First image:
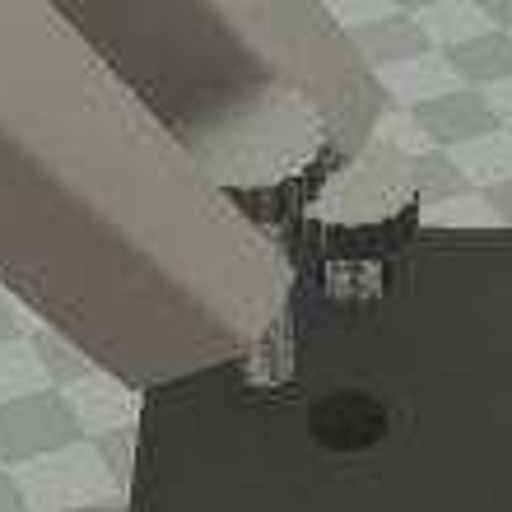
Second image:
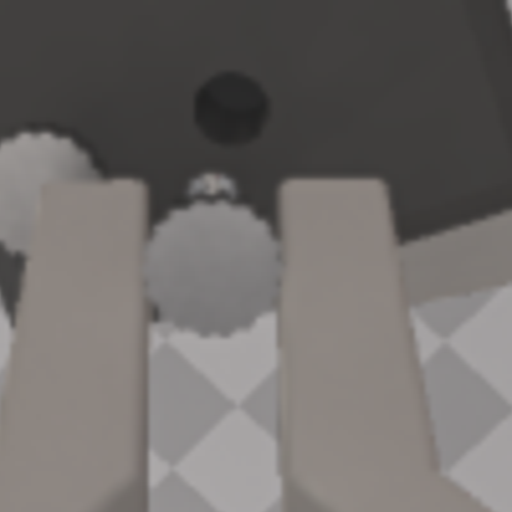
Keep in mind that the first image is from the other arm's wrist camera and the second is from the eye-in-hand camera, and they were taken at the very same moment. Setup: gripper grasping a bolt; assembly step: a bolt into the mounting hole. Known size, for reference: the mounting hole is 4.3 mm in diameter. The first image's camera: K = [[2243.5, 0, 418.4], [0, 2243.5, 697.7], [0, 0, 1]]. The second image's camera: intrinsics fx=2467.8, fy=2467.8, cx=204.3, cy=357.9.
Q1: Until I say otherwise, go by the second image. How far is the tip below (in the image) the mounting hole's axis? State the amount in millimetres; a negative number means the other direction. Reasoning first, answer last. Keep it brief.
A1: Tip at (212, 198), mounting hole at (231, 109)
Gap along the axis ≈ 1.2 mm
Pushed straight in, it lands at (214, 193)
Its miss has a component of 84.0 px down in the image
Scale that way ≈ 17.19 px/mm
Offset = 84.0 / 17.19 = 4.9 mm
Answer: 4.9
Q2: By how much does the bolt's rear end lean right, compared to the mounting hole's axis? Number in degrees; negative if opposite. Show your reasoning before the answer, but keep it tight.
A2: Tip at (212, 198)
10 mm back along its center line: (212, 239)
If it were straight, that would be at (201, 244)
The difference has a component of 11.9 px right
At about 18.89 px/mm, that's 11.9 / 18.89 = 0.6 mm
Its rear end leans asin(0.6 / 10) = 3° that way, so its tip points left
Answer: 3
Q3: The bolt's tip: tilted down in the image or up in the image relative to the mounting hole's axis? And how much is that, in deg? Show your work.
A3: Tip at (212, 198)
10 mm back along its center line: (212, 239)
If it were straight, that would be at (201, 244)
The difference has a component of 5.1 px up in the image
At about 18.28 px/mm, that's 5.1 / 18.28 = 0.3 mm
Its rear end leans asin(0.3 / 10) = 2° that way, so its tip points down in the image
Answer: Down, 2°
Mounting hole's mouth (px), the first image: (346, 419)
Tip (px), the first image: (265, 367)
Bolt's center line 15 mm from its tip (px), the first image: (250, 155)
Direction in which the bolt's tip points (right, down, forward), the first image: [-0.01, 0.53, 0.85]
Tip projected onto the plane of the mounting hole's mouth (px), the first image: (266, 383)
